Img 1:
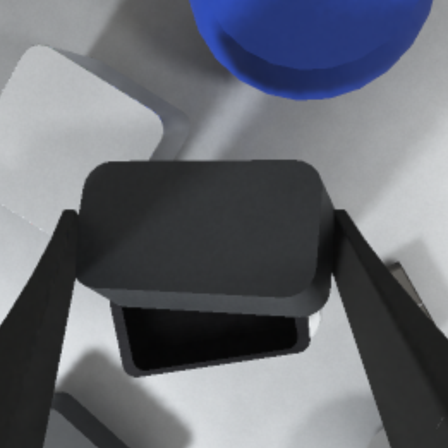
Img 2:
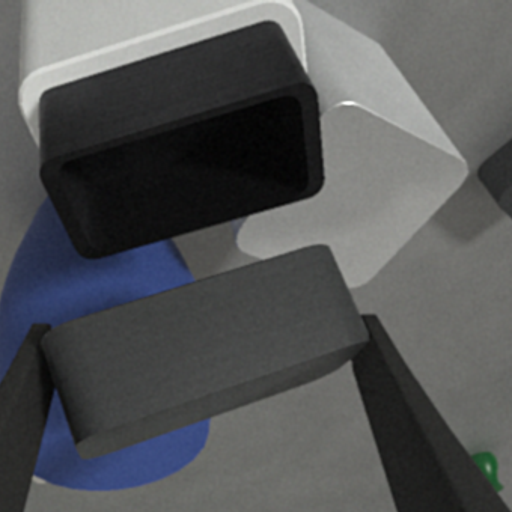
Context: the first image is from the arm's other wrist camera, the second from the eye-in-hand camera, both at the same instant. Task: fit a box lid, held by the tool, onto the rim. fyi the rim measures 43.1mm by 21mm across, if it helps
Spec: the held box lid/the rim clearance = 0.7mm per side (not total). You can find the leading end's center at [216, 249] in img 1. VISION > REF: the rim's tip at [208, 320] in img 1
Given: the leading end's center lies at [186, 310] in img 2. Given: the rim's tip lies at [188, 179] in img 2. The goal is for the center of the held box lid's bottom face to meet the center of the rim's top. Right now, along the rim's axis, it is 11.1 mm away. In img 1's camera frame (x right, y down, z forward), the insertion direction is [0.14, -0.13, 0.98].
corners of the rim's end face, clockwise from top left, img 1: [106, 290], [295, 258], [312, 351], [125, 379]
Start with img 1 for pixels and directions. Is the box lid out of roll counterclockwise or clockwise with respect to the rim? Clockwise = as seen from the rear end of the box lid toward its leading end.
clockwise
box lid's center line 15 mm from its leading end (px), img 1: [194, 227]
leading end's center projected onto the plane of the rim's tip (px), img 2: [176, 266]
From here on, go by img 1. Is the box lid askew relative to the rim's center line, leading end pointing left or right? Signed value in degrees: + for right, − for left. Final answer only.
12
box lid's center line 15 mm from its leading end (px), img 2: [217, 392]
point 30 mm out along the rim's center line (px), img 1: [192, 359]
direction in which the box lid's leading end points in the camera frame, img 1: [0.33, 0.31, 0.89]
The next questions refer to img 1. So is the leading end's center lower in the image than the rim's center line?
no
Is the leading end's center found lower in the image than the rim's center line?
no
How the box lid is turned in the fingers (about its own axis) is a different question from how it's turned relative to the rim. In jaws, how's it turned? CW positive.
+8°
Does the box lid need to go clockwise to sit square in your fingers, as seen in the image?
No
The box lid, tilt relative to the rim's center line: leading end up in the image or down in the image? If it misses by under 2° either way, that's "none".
down
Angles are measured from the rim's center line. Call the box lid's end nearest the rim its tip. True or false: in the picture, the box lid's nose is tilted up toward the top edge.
False
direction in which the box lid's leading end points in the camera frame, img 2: [-0.35, -0.91, 0.21]
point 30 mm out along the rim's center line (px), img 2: [222, 316]
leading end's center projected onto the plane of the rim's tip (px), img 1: [220, 241]
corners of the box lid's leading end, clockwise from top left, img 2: [35, 330], [339, 235], [295, 296], [54, 374]
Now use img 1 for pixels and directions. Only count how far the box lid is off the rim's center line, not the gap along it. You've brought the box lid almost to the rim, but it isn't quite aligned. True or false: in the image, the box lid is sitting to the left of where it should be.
False
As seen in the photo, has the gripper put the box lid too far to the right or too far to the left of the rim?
It has put it too far to the right.
